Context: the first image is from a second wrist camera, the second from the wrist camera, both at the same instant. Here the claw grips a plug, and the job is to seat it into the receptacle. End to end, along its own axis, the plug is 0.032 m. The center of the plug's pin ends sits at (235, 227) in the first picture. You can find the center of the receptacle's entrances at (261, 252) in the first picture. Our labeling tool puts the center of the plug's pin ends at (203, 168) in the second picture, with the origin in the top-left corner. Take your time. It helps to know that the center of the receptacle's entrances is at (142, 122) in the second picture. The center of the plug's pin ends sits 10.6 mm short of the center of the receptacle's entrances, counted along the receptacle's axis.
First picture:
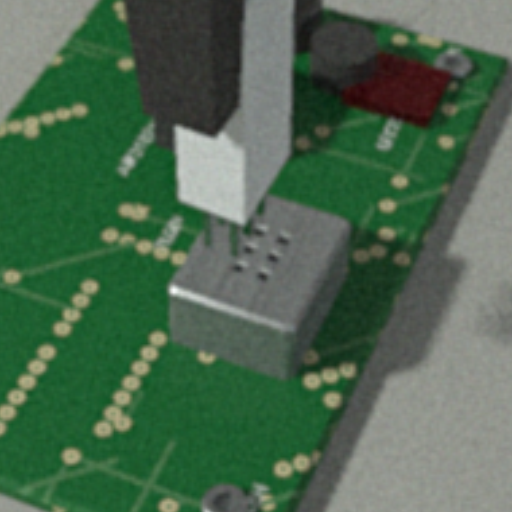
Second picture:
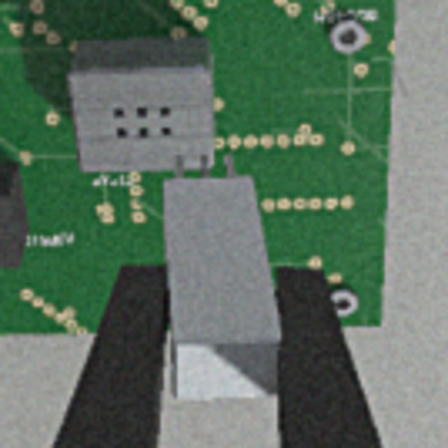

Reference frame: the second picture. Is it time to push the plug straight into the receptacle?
No. Swing the plug's back end 5° left, pivoting on its leading end. Turn it 3° counterclockwise, as seen from its back end. Shift the plug 7.0 mm left and 1.4 mm away from the camera. Then push it straight in.
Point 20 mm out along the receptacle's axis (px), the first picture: (265, 98)
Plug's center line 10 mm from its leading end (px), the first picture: (234, 153)
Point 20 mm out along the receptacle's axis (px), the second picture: (127, 225)
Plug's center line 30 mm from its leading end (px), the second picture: (225, 357)
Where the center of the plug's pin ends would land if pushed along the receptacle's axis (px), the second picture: (205, 117)
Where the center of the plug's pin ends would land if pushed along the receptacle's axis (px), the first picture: (235, 305)
